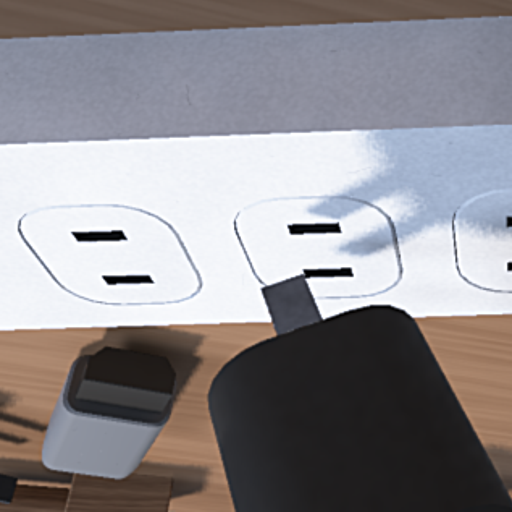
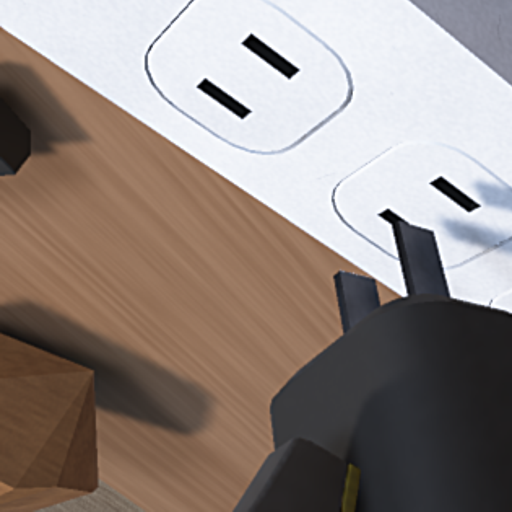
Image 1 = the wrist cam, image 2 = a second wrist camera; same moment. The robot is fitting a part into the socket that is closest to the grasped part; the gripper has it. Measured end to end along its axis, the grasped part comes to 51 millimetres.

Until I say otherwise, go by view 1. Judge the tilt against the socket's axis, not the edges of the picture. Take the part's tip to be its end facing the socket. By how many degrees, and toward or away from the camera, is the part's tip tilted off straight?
20 degrees, away from the camera.
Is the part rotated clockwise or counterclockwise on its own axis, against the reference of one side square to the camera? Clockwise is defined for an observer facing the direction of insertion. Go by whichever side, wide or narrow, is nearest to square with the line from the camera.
clockwise
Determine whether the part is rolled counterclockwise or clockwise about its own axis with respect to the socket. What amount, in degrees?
3° clockwise
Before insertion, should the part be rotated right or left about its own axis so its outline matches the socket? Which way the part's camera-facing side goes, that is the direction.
left
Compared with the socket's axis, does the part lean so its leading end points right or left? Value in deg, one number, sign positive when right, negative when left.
-20
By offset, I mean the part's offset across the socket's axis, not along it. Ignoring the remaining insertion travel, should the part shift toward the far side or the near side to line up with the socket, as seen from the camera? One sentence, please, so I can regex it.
It should shift toward the near side.
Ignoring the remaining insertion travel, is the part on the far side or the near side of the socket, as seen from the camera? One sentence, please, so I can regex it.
It is on the far side.
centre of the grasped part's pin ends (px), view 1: (289, 313)
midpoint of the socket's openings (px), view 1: (321, 251)
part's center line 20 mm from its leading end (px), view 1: (330, 418)
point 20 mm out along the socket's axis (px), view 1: (309, 377)
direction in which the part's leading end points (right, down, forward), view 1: [-0.40, -0.51, 0.76]
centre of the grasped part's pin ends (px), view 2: (382, 251)
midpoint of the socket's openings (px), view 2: (428, 210)
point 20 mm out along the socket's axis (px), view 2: (386, 328)
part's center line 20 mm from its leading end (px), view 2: (412, 386)
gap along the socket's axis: 9.7 mm
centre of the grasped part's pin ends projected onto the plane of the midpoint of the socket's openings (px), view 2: (403, 197)
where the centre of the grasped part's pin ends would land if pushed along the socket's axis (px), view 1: (296, 255)
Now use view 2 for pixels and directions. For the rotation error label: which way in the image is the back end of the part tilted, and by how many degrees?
Right, 28°
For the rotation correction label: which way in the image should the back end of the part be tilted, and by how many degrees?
Left, 28°
